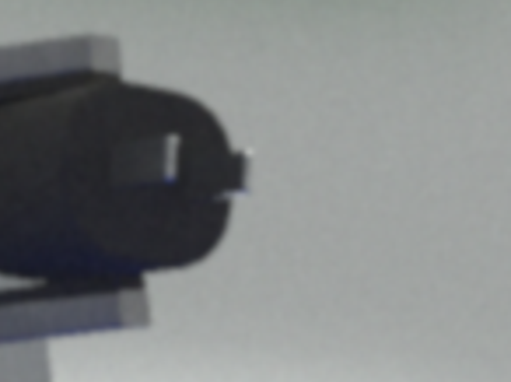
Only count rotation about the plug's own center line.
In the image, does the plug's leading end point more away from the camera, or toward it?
toward

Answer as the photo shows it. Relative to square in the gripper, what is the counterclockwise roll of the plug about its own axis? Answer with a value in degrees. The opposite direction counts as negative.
-11.3

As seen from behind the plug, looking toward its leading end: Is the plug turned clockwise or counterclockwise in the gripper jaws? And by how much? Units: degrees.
11.3° counterclockwise

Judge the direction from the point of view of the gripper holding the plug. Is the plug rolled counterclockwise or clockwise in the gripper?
counterclockwise
